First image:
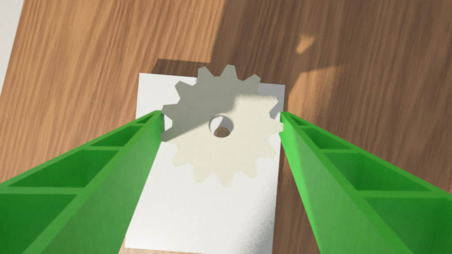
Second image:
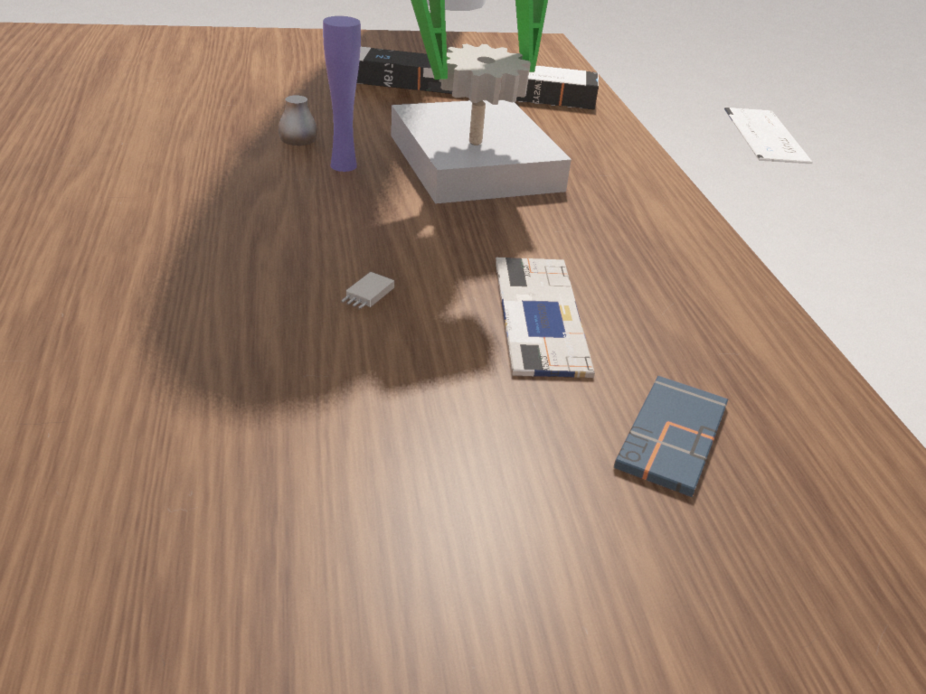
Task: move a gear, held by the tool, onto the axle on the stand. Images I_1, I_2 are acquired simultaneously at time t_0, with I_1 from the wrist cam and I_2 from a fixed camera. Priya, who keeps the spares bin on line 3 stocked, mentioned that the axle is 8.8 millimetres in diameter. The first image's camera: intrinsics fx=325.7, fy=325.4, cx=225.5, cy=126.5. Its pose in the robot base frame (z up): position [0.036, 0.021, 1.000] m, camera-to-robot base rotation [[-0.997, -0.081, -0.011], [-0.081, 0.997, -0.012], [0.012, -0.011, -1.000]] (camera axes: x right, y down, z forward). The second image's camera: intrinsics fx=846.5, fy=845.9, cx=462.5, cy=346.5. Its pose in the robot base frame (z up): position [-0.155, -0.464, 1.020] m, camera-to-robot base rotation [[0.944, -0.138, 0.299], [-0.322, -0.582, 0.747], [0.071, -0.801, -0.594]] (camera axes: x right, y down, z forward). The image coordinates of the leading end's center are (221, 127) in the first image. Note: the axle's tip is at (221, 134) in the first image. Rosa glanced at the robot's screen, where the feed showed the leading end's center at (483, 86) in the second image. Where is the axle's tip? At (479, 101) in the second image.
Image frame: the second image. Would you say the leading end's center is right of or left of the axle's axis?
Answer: right

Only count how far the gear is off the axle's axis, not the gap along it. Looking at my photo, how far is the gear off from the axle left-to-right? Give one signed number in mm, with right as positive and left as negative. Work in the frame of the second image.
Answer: +1.8 mm

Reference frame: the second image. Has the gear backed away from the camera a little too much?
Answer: No

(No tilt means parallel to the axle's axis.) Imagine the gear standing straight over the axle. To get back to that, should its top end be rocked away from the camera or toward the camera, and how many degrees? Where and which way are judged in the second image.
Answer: Away from the camera, 2 degrees.

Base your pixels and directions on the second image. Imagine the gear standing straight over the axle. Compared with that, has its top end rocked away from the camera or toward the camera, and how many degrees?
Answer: Toward the camera, 2 degrees.
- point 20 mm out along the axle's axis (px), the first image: (221, 135)
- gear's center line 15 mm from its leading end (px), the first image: (221, 125)
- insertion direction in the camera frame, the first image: [-0.01, 0.01, 1.00]
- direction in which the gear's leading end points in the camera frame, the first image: [0.00, 0.06, 1.00]
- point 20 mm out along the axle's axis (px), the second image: (481, 69)
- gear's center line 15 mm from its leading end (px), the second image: (485, 62)
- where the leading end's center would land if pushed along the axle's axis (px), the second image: (481, 103)
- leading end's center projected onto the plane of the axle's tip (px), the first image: (221, 127)

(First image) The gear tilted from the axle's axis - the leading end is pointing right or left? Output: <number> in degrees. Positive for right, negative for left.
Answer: 0
